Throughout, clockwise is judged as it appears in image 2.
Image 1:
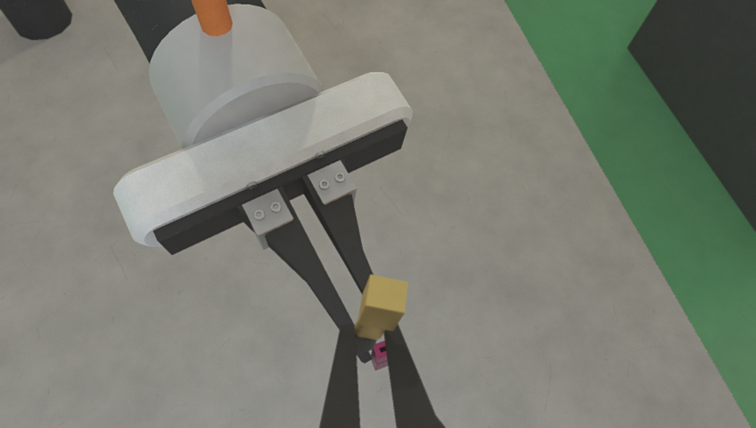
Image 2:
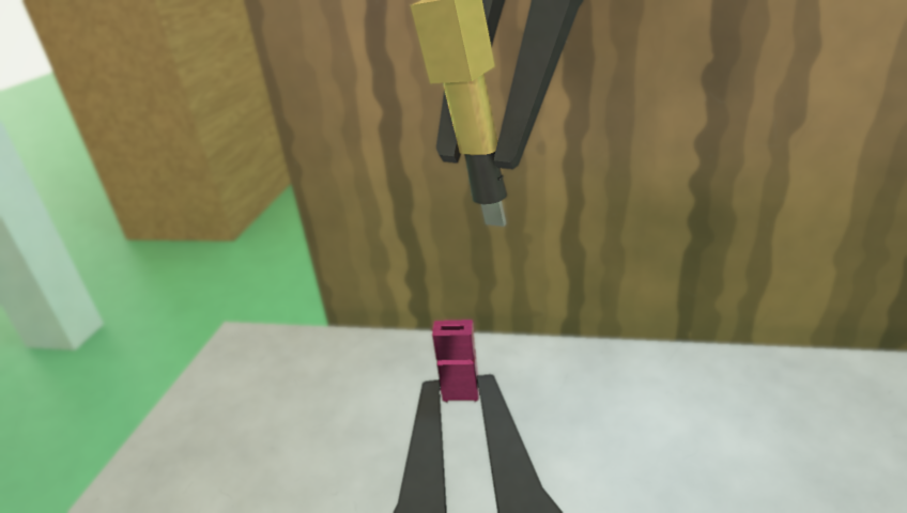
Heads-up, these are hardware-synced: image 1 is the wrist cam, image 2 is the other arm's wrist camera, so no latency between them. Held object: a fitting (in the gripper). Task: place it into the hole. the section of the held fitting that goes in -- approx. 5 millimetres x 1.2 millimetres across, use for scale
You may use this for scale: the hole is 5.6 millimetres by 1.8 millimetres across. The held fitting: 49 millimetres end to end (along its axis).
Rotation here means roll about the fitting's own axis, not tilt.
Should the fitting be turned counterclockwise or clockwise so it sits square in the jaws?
Counterclockwise
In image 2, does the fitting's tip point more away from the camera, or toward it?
Away
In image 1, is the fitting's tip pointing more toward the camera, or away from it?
Away
